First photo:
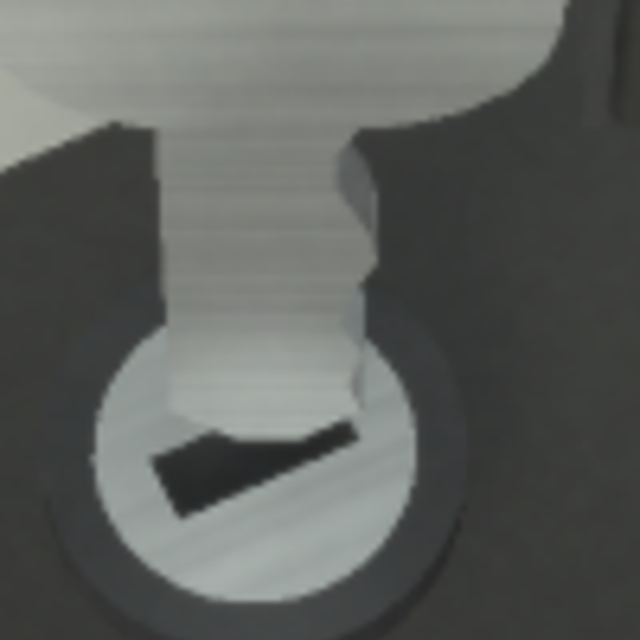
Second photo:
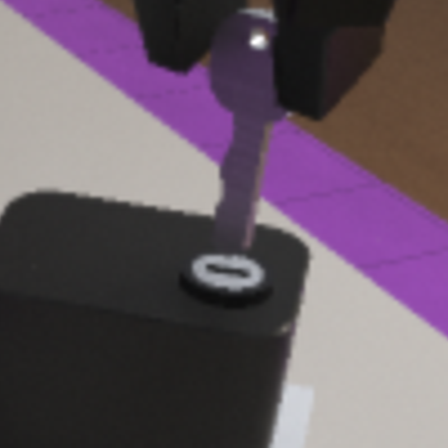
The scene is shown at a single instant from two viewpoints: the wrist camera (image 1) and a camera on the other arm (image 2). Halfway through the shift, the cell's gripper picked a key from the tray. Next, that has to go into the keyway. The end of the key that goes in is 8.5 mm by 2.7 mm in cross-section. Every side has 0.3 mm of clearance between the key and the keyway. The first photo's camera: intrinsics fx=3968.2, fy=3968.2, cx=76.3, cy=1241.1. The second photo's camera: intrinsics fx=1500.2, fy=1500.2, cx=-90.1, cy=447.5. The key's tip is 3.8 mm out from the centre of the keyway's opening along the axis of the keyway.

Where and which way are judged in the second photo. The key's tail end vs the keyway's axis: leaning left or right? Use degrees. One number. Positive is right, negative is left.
0

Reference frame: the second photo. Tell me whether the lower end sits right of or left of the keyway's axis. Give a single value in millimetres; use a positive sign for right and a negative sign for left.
-0.7

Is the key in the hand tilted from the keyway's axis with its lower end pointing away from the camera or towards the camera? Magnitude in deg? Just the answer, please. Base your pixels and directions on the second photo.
0°

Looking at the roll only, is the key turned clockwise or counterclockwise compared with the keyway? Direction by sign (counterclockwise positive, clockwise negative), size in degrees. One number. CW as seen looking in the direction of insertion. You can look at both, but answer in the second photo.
-25
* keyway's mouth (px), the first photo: (254, 450)
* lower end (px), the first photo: (269, 410)
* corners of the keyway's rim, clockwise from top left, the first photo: (148, 459), (330, 378), (361, 440), (178, 521)
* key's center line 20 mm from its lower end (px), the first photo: (270, 208)
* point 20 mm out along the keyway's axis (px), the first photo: (257, 256)
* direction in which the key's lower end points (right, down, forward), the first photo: [0.04, 0.19, 0.98]
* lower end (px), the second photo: (227, 254)
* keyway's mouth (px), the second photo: (227, 271)
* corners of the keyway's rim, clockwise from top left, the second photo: (207, 263), (250, 271), (248, 278), (204, 270)
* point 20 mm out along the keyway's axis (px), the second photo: (242, 182)
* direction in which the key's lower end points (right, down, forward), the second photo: [-0.03, 0.81, 0.58]
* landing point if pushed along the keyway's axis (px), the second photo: (224, 270)
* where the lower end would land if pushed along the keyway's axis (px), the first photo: (268, 443)
